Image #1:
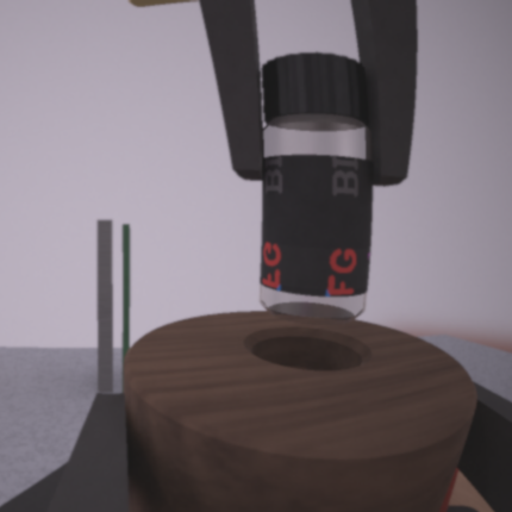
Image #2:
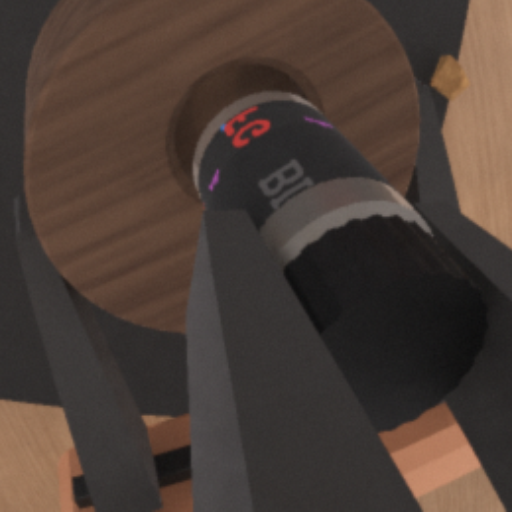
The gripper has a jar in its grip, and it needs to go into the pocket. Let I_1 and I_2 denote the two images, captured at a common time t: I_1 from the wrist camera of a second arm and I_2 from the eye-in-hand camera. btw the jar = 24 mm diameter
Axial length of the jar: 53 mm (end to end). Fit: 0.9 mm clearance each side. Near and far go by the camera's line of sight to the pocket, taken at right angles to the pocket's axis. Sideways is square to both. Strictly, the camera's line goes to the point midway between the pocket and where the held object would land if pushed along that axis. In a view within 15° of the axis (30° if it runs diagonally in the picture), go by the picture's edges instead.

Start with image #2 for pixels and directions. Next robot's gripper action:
It's lined up and straight, so guide it straight in.
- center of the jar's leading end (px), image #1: (311, 312)
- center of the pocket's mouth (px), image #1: (308, 345)
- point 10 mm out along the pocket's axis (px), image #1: (312, 301)
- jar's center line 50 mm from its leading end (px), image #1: (313, 80)
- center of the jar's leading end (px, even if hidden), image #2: (260, 155)
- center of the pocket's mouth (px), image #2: (247, 137)
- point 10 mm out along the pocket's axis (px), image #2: (264, 161)
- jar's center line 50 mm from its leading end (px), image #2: (387, 347)
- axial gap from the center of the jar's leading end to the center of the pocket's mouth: 8 mm
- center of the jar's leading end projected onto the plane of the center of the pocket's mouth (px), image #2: (247, 137)
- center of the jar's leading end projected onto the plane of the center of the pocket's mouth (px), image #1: (308, 345)
